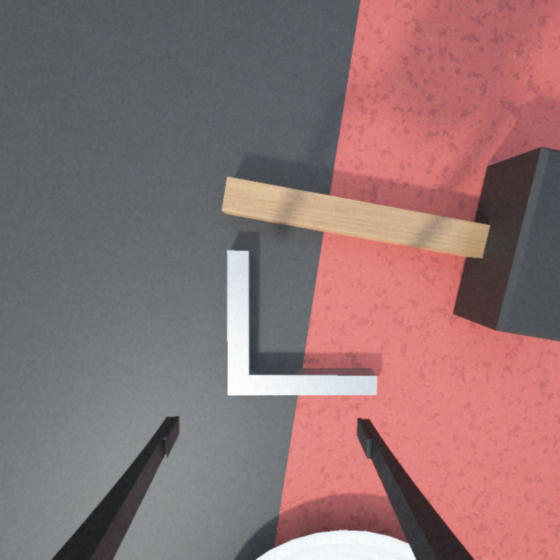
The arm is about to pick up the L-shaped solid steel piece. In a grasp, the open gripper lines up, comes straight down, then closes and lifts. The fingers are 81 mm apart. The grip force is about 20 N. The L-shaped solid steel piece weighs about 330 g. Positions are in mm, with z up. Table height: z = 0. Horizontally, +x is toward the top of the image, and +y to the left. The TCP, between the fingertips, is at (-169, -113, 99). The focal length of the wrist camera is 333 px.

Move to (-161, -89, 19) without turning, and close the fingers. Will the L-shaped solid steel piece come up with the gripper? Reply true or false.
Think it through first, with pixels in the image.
Open fingertips: (175, 350) and (293, 352)
Their height above the table: 19 mm
Way in: clear.
Between the pads: nothing. They close 4 mm short of it.
Answer: false

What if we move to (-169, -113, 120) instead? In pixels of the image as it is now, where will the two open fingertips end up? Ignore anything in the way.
(164, 455) and (370, 456)
